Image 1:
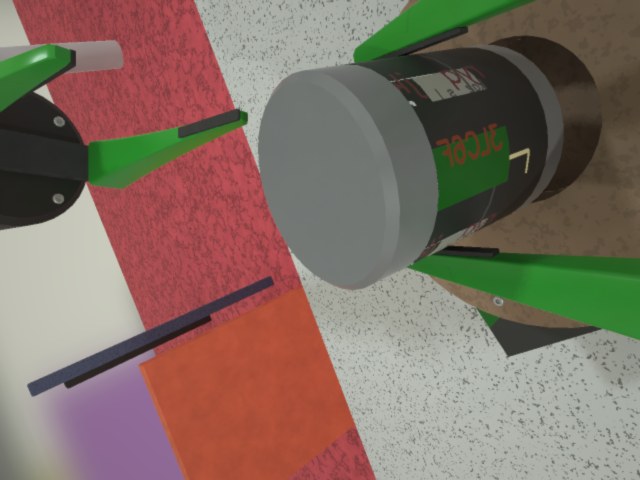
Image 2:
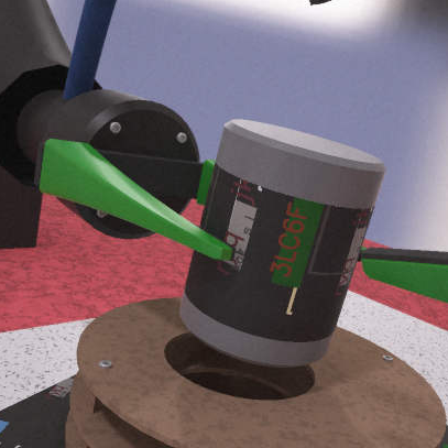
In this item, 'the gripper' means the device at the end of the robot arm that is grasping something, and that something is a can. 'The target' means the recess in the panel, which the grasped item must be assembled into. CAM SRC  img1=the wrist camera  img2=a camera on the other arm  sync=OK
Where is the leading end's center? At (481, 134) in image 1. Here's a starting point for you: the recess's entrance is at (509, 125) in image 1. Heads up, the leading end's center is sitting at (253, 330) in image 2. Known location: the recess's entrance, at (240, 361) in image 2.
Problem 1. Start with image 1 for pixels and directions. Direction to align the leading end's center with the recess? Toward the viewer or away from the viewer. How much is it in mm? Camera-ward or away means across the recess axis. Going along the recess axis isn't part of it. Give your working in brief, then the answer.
Image 1: leading end at (481, 134), recess at (509, 125)
Image 2: leading end at (253, 330), recess at (240, 361)
Let g be the gap along the axis, d the offset away from image 1's camera, and s the offset downward in image 1
s ≈ 0.0 mm
In image 1 it looks 8.8 mm out along the axis: 0.46 g + 0.89 d = 8.8
In image 2 it looks 11.5 mm out along the axis: 0.92 g - 0.27 d + 0.3 s = 11.5
Solving: g = 13.4 mm, d = 3.0 mm
So: Toward, 3.0 mm
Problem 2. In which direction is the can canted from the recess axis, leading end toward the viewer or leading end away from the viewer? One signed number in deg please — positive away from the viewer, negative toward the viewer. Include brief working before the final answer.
Leading end at (481, 134)
50 mm back along its center line: (369, 171)
If it were straight, that would be at (379, 168)
The difference has a component of 11.1 px away from the viewer
At about 2.77 px/mm, that's 11.1 / 2.77 = 4.0 mm
Its rear end leans asin(4.0 / 50) = 5° that way, so its leading end points toward the viewer
So: -5
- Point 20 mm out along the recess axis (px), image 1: (478, 135)
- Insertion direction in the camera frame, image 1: [0.74, -0.31, 0.59]
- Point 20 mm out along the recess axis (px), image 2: (251, 309)
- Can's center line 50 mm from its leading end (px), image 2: (291, 196)
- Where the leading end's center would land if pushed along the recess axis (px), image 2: (245, 364)
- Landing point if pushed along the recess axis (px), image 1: (502, 128)
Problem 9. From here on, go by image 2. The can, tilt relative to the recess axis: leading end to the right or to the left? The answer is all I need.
Left
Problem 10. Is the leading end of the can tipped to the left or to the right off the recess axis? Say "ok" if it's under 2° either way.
Left
